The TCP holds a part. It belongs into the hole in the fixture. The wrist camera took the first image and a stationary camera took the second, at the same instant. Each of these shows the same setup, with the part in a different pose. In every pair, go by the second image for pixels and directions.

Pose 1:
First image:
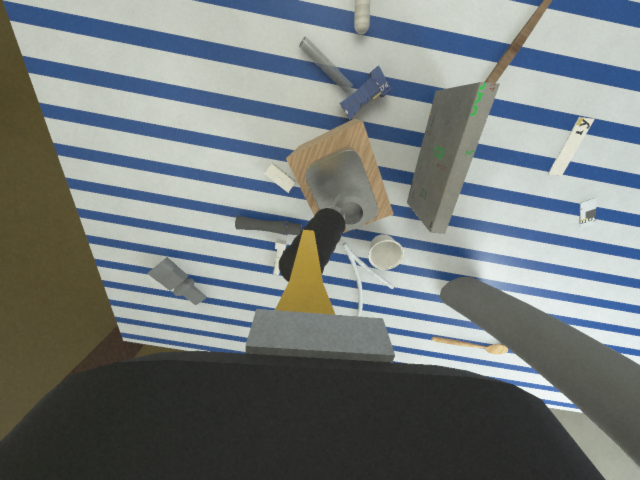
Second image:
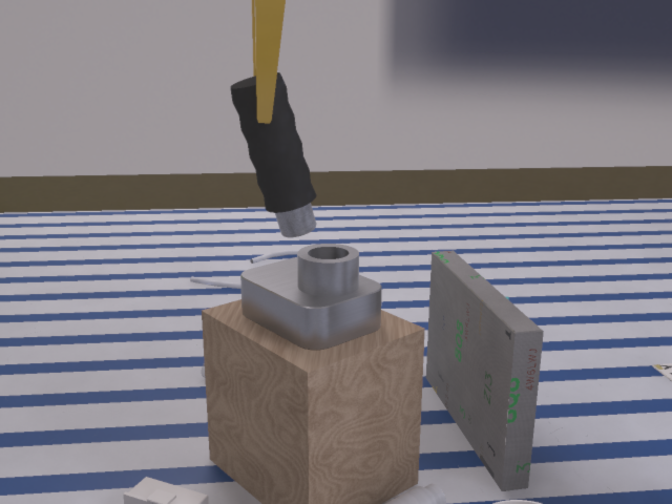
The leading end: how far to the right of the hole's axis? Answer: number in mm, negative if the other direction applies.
-14.1
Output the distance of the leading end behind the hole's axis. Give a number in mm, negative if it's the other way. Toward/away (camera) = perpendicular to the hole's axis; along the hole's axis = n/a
-0.7
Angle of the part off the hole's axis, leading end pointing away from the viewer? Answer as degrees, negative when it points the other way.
5
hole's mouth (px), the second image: (328, 252)
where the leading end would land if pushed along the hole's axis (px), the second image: (299, 253)

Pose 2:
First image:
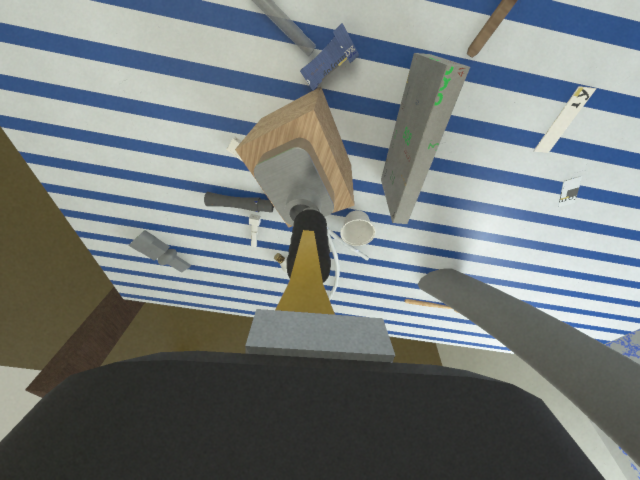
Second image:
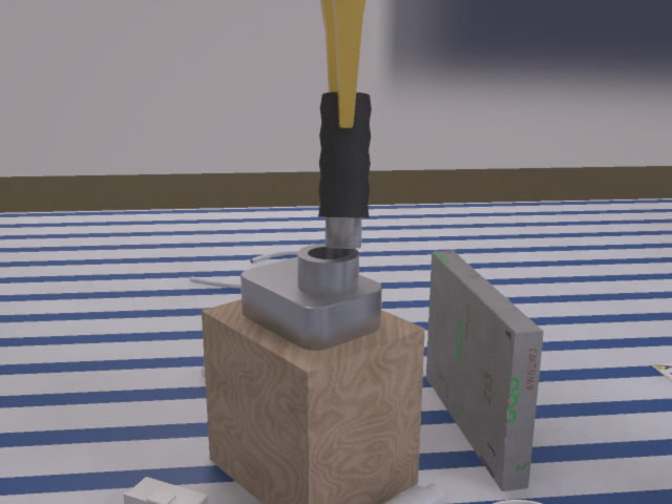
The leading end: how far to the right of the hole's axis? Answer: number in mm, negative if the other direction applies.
7.3
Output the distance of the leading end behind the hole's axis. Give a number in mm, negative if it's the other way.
1.2
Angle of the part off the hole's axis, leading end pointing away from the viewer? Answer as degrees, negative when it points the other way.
-15
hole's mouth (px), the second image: (328, 252)
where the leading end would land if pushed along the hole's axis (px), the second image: (343, 252)

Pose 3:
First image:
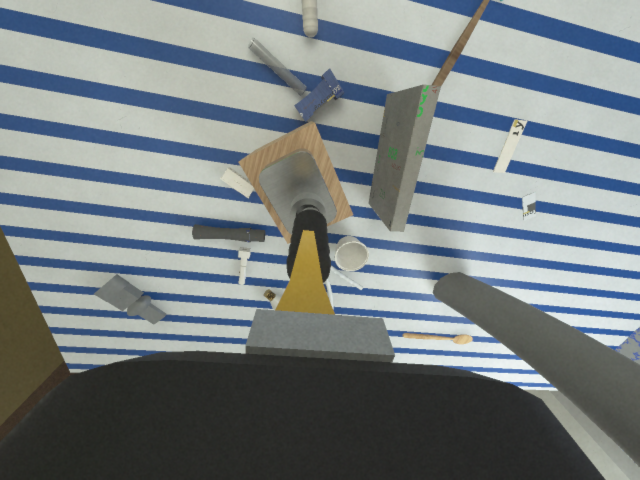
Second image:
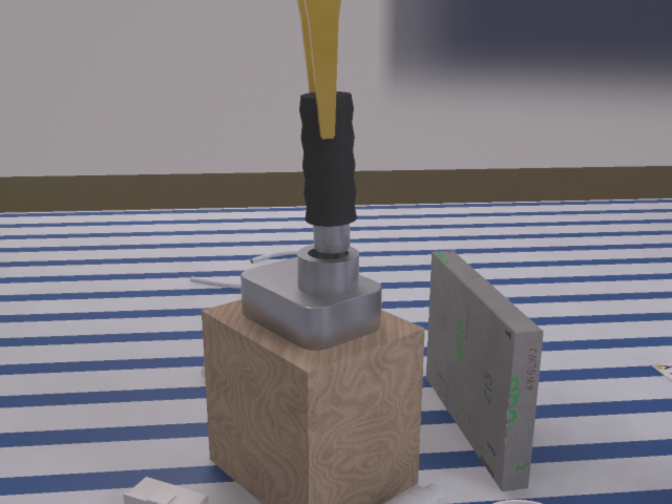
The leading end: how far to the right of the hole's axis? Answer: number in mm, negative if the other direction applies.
1.9
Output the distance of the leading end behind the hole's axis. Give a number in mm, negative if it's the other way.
0.3
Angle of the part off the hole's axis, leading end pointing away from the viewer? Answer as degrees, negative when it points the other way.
1
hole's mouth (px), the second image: (328, 252)
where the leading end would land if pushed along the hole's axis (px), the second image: (332, 252)

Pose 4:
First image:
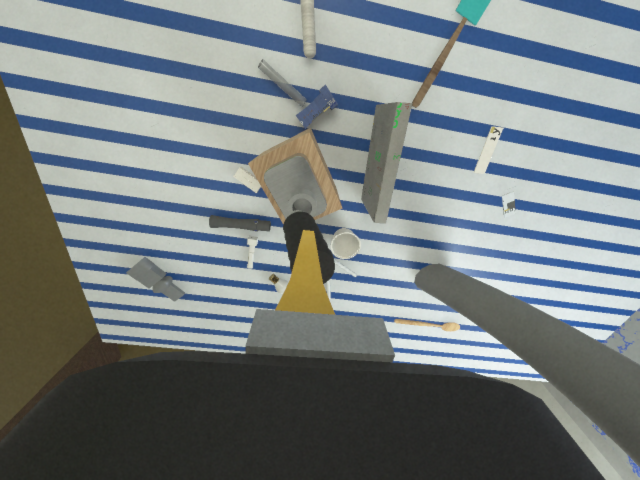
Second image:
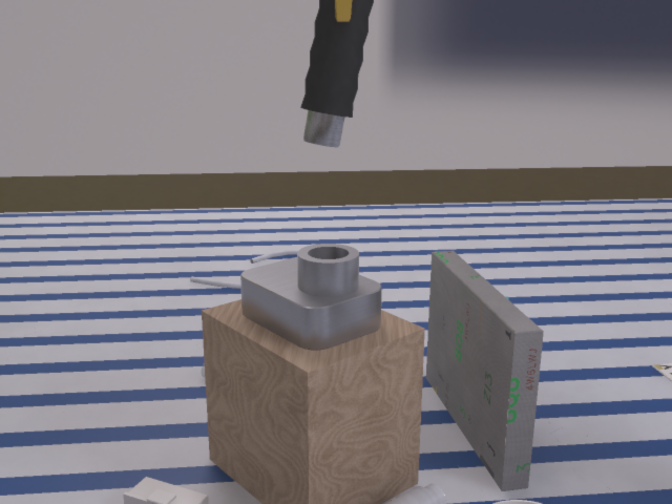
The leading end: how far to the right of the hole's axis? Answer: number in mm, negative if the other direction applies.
-3.4
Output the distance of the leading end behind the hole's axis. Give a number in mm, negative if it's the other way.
8.2
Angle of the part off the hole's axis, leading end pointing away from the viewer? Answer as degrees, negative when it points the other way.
-5
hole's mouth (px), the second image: (328, 252)
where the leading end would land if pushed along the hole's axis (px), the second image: (321, 247)

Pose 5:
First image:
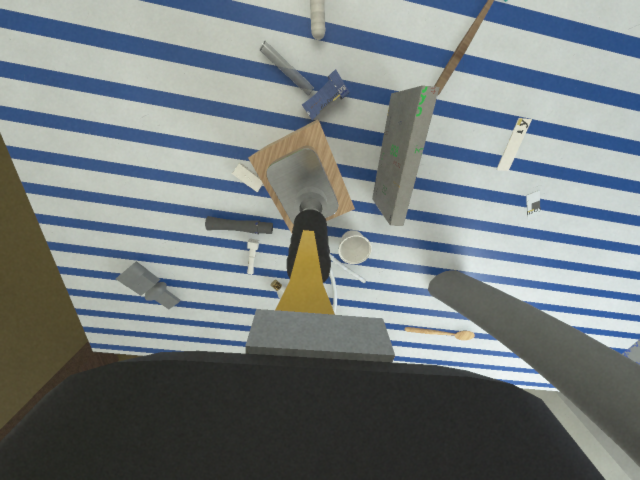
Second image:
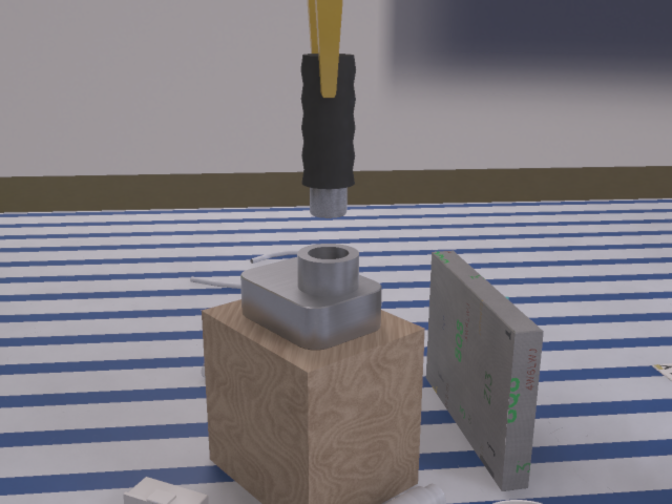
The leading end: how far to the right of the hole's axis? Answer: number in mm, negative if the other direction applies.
0.0
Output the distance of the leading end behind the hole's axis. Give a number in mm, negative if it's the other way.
0.0
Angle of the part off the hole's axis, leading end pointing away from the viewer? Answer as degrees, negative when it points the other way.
0
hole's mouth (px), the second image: (328, 252)
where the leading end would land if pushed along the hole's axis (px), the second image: (328, 252)

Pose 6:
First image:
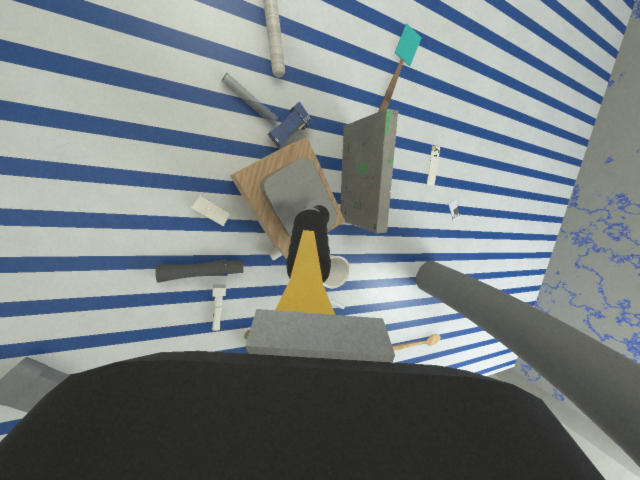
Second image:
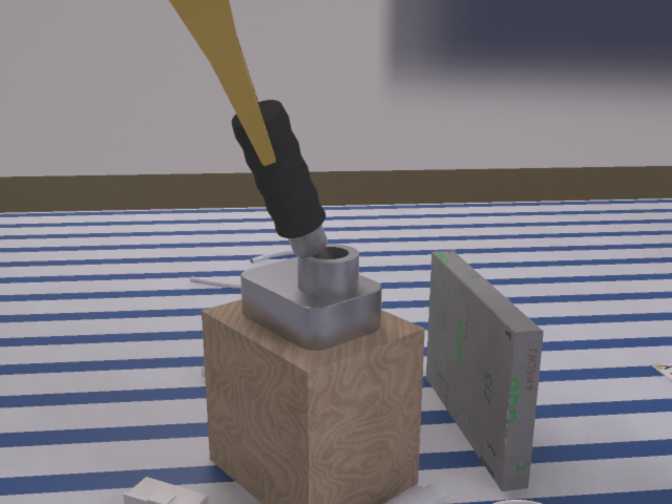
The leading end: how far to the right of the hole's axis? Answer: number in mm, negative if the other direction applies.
-8.6
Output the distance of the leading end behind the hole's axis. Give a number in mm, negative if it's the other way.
-0.8
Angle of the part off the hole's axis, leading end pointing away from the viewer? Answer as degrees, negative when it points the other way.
18
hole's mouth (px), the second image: (328, 252)
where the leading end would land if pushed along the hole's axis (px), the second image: (310, 253)
